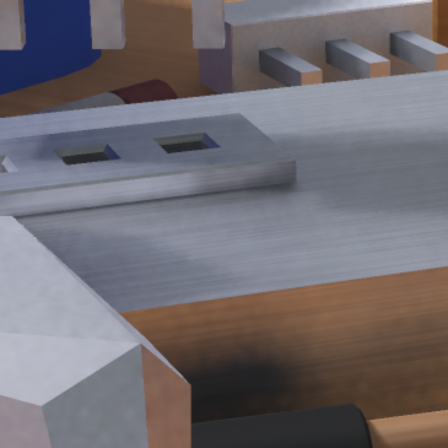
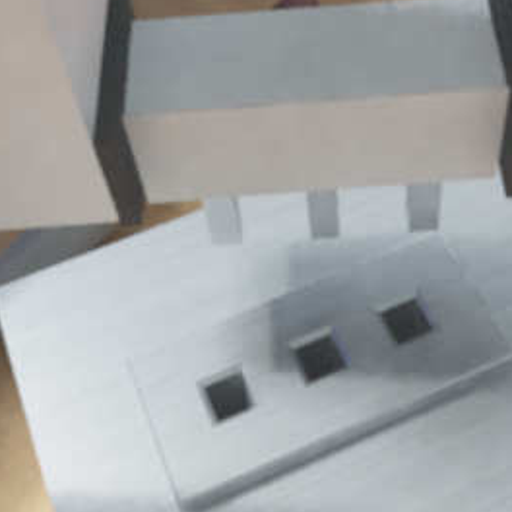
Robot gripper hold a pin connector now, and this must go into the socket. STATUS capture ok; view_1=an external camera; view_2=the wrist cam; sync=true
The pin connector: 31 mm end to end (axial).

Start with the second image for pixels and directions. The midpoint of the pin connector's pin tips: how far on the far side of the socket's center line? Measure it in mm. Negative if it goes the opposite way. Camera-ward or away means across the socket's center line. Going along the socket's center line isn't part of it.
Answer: 12.4
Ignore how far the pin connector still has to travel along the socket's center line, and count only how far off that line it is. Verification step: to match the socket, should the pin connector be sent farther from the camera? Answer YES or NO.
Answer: NO
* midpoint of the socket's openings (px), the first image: x=86, y=154
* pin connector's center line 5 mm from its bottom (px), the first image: x=107, y=4
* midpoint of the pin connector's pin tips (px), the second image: x=324, y=226
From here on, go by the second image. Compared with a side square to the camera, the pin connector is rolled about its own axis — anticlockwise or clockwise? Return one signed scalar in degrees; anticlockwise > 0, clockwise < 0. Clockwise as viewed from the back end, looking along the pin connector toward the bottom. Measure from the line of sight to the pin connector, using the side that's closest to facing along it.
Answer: 0.0
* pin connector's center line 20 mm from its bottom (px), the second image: x=316, y=122
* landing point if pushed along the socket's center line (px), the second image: x=327, y=267
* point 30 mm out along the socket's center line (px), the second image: x=306, y=218
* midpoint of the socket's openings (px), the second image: x=319, y=355
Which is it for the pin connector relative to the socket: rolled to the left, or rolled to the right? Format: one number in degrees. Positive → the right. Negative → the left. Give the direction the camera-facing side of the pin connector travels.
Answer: -20.8
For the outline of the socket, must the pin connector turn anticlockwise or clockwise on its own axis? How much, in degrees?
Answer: 20.8° anticlockwise
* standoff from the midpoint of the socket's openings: 9.8 mm
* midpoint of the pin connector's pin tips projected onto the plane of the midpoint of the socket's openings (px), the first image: x=113, y=123
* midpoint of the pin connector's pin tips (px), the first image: x=109, y=45
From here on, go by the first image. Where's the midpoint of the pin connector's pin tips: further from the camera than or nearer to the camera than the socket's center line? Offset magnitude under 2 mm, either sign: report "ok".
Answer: further
